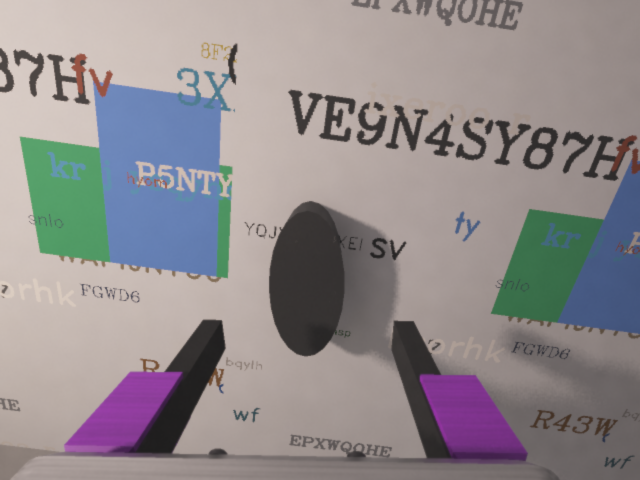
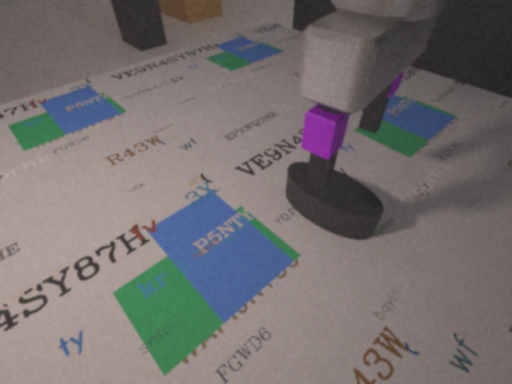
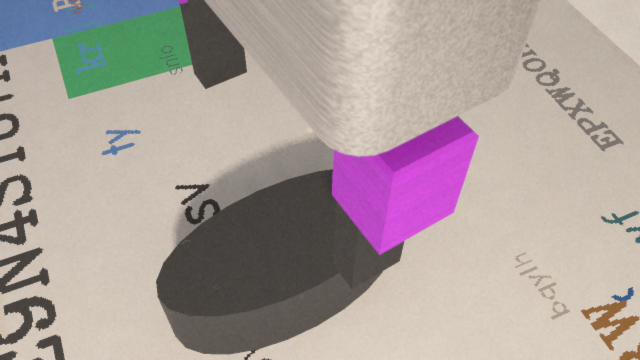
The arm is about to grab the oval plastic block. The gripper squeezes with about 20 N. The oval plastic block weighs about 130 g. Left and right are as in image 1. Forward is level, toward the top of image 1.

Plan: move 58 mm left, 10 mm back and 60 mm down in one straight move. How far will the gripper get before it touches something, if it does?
About 58 mm

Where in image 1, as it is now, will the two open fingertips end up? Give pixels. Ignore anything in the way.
(175, 293) and (291, 294)

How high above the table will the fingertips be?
17 mm
